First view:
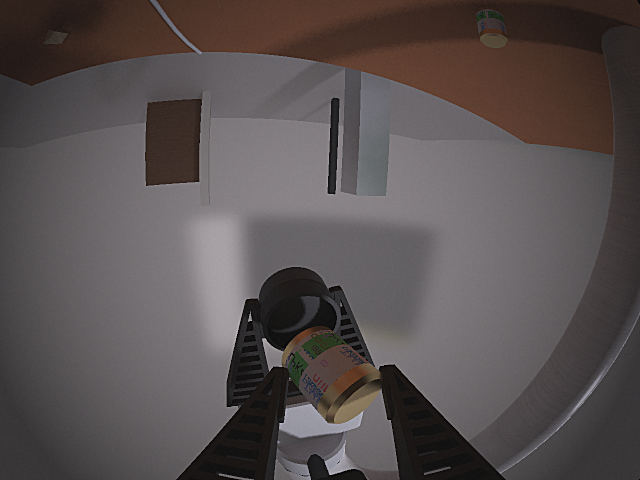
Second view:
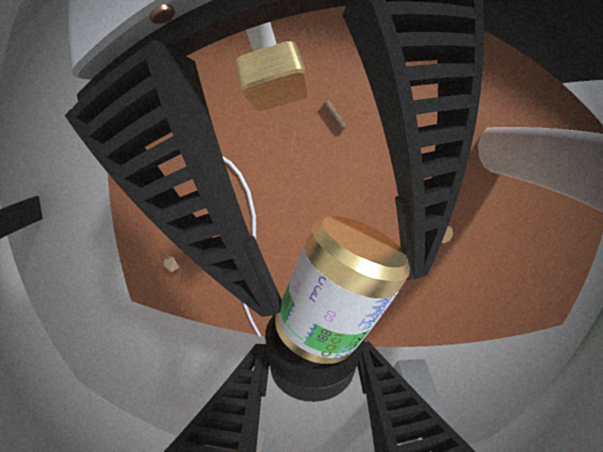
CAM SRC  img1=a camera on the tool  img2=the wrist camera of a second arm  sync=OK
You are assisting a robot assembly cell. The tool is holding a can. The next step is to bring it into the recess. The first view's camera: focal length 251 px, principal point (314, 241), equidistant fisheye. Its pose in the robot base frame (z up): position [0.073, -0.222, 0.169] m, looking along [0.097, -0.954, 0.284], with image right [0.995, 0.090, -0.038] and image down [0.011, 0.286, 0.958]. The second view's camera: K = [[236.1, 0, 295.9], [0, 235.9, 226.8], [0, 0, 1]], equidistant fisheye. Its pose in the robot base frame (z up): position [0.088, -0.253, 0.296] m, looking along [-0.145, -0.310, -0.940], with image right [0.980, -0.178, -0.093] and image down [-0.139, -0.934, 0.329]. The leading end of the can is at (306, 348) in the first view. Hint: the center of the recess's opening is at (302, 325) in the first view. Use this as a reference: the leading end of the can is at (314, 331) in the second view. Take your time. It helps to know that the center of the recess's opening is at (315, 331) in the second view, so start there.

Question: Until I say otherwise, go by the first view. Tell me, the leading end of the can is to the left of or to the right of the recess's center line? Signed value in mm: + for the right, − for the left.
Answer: -1.9
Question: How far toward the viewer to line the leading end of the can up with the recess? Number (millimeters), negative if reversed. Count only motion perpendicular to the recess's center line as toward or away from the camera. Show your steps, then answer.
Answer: The first view: leading end at (306, 348), recess at (302, 325)
The second view: leading end at (314, 331), recess at (315, 331)
Let g be the gap along the axis, d the offset away from the first view's camera, and s the offset to the right in the first view
s ≈ -1.9 mm
In the first view it looks 10.0 mm out along the axis: 0.68 g + 0.73 d + 0.01 s = 10.0
In the second view it looks 0.2 mm out along the axis: 0.65 g - 0.73 d + 0.21 s = 0.2
Solving: g = 8.0 mm, d = 6.3 mm
So: 6.3
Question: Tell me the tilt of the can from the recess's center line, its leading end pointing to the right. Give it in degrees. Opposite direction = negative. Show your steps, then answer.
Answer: Leading end at (306, 348)
30 mm back along its center line: (351, 394)
If it were straight, that would be at (326, 405)
The difference has a component of 27.3 px to the right
At about 2.82 px/mm, that's 27.3 / 2.82 = 9.7 mm
Its rear end leans asin(9.7 / 30) = 19° that way, so its leading end points to the left
So: -19
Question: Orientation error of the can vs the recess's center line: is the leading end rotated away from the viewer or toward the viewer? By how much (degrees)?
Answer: Toward, 4 degrees
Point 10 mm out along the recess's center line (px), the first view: (308, 340)
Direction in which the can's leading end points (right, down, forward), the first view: [-0.56, -0.31, 0.77]
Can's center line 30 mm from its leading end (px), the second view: (358, 254)
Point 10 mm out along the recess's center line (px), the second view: (316, 312)
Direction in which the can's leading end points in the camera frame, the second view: [-0.32, 0.86, 0.40]
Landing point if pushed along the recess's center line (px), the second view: (314, 346)
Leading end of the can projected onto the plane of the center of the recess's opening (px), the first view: (302, 336)
